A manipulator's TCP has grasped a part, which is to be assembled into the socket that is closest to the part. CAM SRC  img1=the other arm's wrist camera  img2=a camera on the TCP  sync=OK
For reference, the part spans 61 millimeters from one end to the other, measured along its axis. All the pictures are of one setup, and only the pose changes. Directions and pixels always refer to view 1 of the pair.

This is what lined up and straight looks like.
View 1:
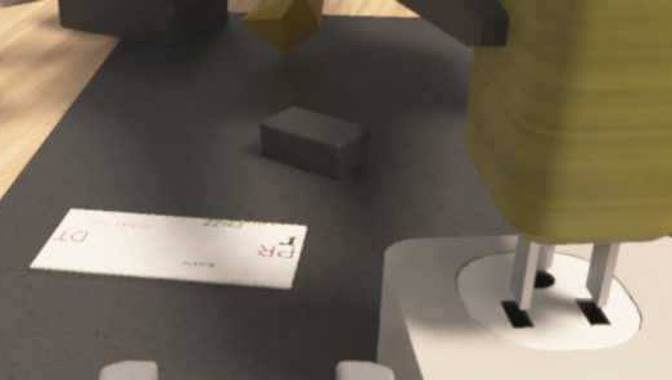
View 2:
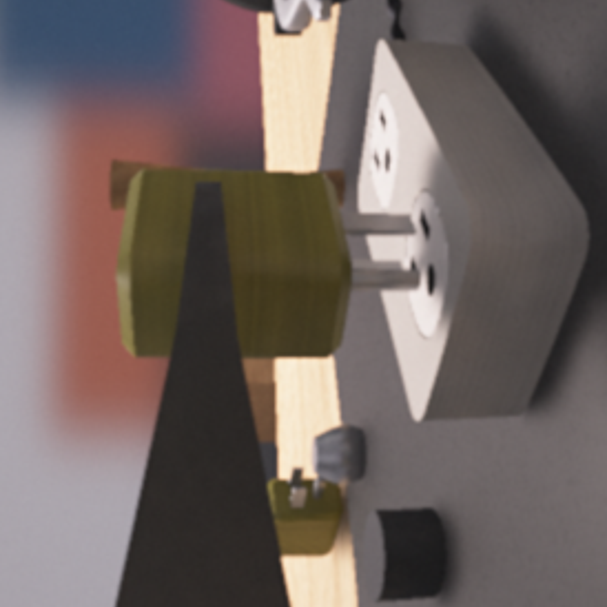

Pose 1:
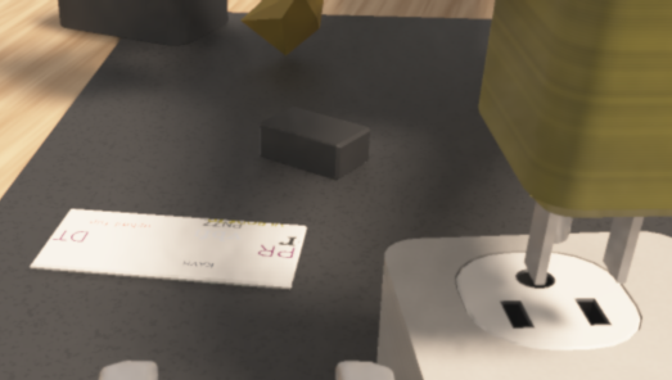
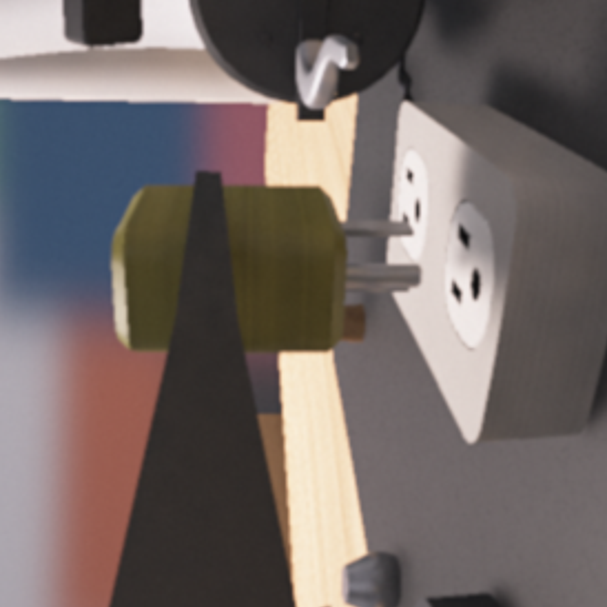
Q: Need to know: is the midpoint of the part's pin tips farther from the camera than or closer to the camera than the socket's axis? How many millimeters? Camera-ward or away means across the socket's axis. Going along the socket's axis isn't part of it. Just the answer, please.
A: closer, 4.3 mm
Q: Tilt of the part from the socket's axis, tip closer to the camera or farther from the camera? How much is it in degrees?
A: farther, 1.7 degrees
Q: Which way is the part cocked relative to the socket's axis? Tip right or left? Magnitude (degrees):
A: left, 1.9 degrees
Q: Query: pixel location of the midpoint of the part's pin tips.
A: (563, 256)
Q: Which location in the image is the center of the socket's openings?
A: (545, 296)
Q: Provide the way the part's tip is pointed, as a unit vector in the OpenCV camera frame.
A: [-0.01, 0.82, 0.57]

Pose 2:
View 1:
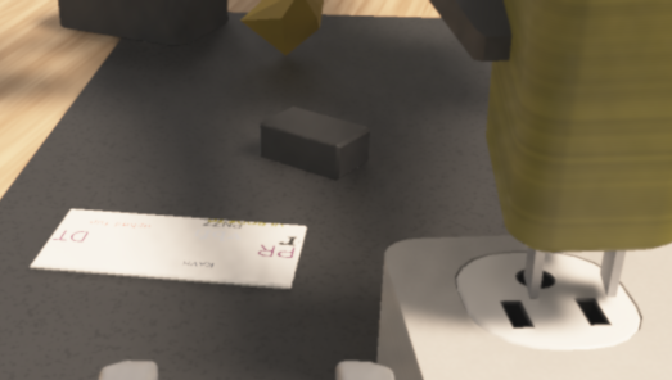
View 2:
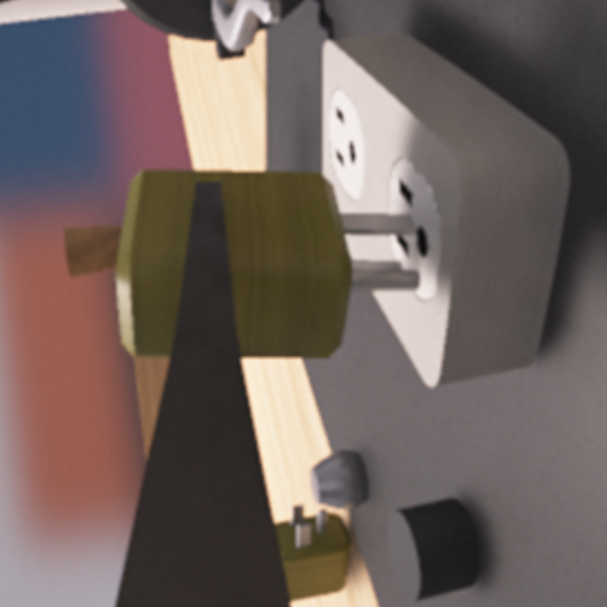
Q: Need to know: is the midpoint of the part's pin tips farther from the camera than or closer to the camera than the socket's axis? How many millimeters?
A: farther, 7.4 mm
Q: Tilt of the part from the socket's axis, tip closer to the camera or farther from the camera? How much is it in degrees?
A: farther, 9.4 degrees
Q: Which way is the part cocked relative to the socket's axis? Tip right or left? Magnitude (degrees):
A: right, 1.0 degrees
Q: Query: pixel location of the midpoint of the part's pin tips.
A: (563, 268)
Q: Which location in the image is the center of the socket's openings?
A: (545, 296)
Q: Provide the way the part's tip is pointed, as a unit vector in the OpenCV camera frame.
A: [0.08, 0.75, 0.66]
